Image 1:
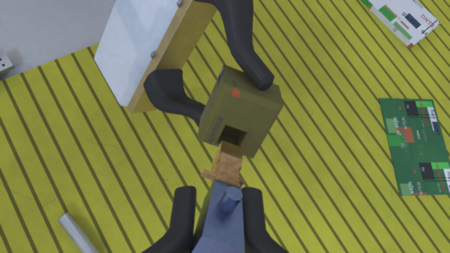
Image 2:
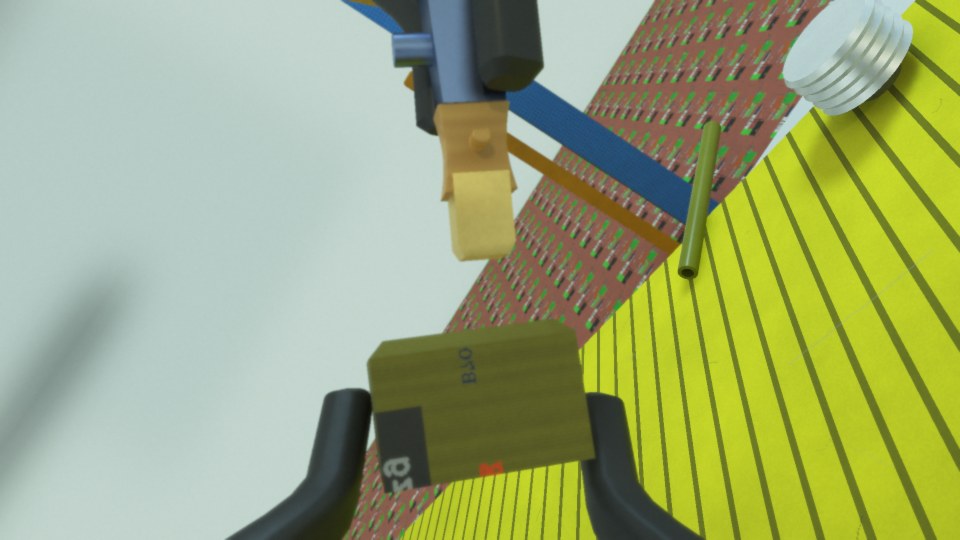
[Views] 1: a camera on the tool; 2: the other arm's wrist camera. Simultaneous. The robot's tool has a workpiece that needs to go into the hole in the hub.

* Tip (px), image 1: [228, 150]
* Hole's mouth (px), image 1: [231, 137]
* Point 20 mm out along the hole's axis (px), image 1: [231, 165]
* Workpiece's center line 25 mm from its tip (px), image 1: [222, 192]
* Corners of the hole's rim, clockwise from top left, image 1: [225, 124], [247, 132], [238, 150], [216, 142]
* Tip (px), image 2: [484, 257]
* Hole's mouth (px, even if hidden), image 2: [500, 328]
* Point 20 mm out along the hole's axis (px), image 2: [484, 214]
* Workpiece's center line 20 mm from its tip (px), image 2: [473, 142]
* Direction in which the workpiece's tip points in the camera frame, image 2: [0.09, 0.99, -0.08]
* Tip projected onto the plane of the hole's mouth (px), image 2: [494, 328]
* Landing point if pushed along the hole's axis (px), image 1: [228, 133]
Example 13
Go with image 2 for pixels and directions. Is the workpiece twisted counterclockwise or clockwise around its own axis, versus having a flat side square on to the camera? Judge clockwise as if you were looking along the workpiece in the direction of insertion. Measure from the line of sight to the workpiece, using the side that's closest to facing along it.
Counterclockwise
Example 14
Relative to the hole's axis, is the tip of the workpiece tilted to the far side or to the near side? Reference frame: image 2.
Far side
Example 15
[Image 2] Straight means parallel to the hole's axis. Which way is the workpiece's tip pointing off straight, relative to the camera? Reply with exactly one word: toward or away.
away
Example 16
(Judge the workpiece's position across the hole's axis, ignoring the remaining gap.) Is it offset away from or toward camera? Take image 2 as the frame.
Toward
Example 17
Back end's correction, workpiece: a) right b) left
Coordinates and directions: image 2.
b
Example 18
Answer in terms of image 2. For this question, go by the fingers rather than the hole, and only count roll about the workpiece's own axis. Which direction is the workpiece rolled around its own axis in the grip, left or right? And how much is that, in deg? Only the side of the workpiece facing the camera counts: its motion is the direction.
Left, 21°
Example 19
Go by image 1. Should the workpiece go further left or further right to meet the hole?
right
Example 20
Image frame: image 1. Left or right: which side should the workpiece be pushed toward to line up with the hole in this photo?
right
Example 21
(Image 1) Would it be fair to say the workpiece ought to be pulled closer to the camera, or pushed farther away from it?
pushed
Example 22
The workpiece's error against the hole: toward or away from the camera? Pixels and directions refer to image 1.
Toward
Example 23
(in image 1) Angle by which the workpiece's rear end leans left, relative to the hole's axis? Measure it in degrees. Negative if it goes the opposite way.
4
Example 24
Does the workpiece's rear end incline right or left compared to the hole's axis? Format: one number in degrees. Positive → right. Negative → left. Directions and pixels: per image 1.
-4
